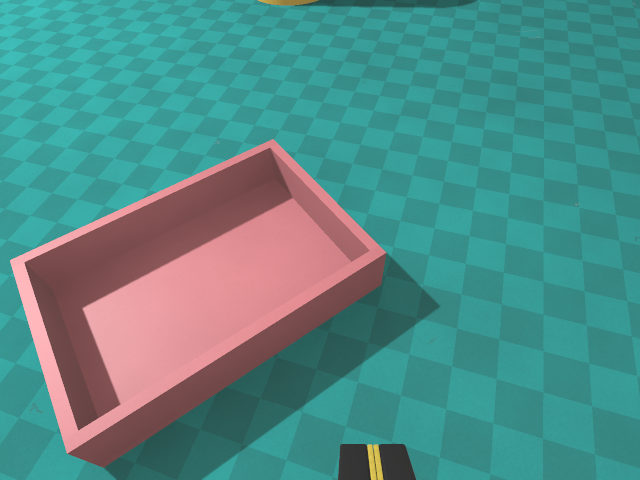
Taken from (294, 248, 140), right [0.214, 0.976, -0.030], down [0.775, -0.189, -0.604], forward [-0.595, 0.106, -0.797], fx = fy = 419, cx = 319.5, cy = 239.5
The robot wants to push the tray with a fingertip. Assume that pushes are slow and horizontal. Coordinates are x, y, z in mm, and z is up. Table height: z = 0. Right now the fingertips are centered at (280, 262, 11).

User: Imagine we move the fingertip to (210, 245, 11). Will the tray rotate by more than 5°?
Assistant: Yes

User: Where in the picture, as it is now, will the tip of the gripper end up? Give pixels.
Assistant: (271, 276)
